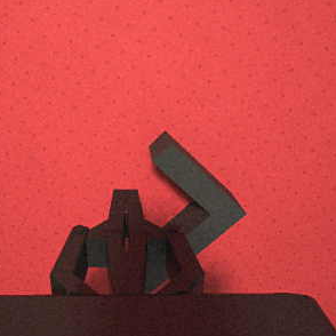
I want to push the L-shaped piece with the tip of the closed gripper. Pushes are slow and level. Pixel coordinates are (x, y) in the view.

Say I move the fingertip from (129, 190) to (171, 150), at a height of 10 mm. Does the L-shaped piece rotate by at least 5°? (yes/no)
yes
